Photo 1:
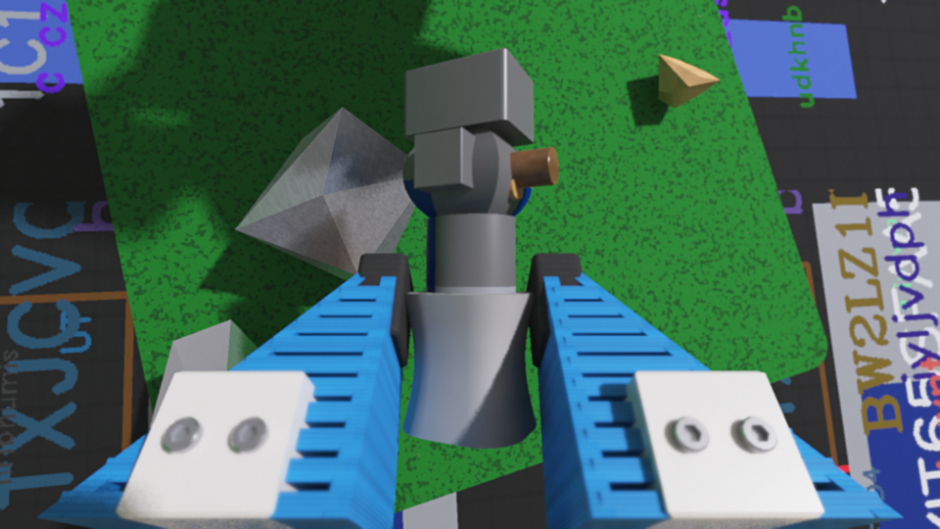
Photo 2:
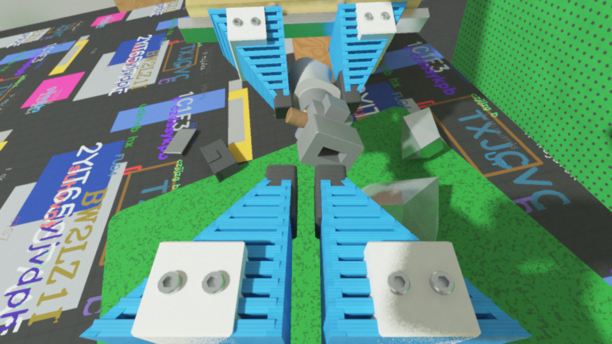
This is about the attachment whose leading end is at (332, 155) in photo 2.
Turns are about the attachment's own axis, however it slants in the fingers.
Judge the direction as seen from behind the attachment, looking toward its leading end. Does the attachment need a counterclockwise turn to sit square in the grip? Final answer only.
No

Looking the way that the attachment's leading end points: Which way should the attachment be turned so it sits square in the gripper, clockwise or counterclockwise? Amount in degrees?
26 deg clockwise

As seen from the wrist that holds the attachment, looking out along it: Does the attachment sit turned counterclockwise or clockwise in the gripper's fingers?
Counterclockwise

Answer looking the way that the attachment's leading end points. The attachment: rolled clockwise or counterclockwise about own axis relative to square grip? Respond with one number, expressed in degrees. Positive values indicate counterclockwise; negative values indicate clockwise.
+26
